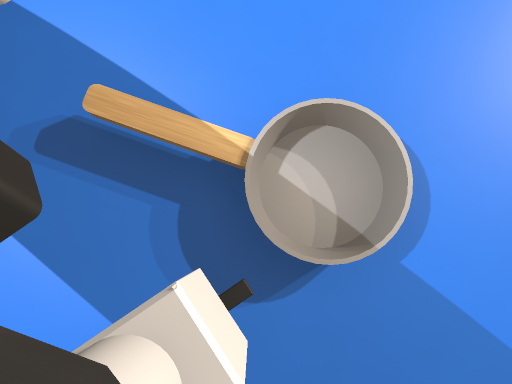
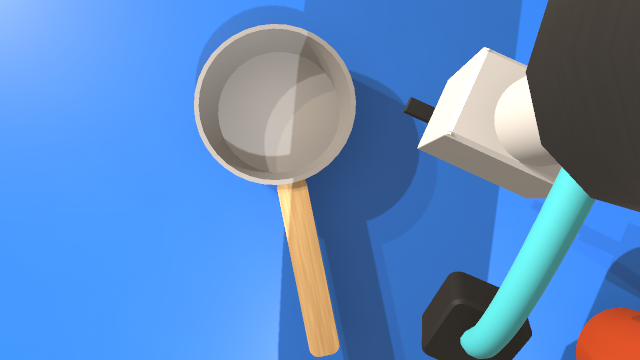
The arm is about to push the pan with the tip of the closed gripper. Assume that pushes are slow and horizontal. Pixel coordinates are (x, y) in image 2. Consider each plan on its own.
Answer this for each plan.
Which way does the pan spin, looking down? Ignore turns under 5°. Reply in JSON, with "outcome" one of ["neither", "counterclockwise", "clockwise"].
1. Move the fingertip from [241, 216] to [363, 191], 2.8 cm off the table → {"outcome": "counterclockwise"}
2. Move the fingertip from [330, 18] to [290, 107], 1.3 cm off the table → {"outcome": "neither"}
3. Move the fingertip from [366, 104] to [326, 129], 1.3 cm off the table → {"outcome": "clockwise"}
